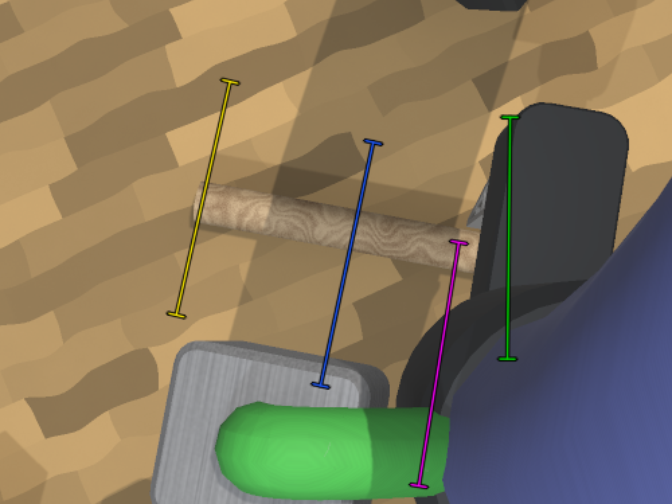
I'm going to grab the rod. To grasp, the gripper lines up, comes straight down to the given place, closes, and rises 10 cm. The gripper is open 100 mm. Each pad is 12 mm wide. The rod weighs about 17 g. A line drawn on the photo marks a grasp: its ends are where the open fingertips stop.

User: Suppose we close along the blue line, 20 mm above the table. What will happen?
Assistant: The fingers miss it, and close on air.
